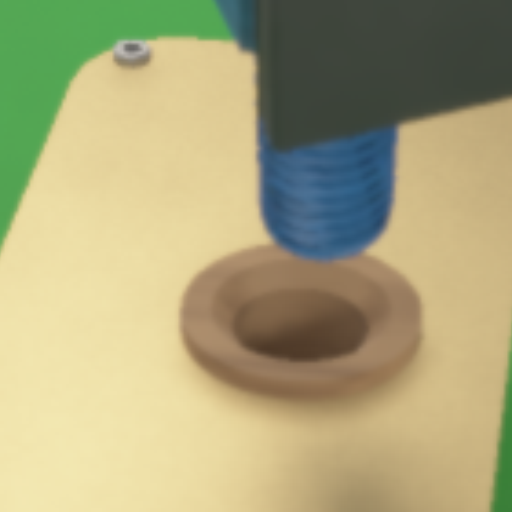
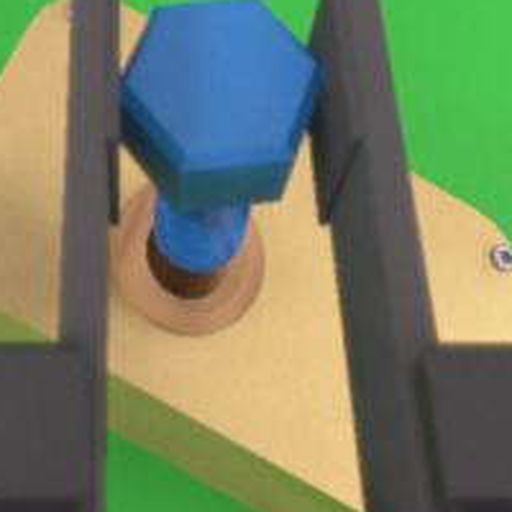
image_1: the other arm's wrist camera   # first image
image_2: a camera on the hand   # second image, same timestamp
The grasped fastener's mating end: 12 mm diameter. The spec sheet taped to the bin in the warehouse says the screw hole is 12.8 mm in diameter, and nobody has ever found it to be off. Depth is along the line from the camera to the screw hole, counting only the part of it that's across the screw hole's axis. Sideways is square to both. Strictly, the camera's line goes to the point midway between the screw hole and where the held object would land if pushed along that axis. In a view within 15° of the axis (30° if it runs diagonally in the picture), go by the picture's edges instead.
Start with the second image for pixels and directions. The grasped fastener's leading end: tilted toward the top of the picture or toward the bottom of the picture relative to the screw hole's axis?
Down

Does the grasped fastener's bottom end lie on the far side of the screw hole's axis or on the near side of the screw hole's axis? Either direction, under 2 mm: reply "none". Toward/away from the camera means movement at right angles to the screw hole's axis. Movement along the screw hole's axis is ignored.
Near side

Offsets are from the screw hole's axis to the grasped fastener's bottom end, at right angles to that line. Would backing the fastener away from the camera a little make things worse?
No

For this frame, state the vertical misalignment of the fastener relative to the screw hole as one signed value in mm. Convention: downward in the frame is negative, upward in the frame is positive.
+2 mm

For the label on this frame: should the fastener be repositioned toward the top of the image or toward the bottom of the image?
Bottom

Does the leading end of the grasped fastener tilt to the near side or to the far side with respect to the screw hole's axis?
Far side

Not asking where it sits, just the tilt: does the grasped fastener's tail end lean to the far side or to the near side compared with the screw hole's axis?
Near side

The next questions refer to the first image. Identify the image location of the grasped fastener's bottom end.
[325, 209]

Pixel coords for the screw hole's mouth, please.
[301, 308]

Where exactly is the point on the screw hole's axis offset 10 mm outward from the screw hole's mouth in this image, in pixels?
[306, 214]

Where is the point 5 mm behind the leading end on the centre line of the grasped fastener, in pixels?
[326, 172]

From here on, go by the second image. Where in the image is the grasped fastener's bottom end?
[198, 228]

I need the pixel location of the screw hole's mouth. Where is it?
[192, 250]

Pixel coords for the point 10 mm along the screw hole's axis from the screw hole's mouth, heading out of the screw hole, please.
[220, 234]

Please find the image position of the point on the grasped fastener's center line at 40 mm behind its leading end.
[221, 75]

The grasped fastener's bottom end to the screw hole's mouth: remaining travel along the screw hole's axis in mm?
13 mm

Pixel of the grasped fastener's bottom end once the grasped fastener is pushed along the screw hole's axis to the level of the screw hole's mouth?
[163, 250]

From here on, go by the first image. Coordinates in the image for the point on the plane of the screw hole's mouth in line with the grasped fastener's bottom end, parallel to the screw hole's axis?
[318, 334]

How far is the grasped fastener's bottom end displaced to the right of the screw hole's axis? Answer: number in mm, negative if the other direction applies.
+2

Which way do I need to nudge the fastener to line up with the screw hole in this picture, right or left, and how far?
Left, 2 mm
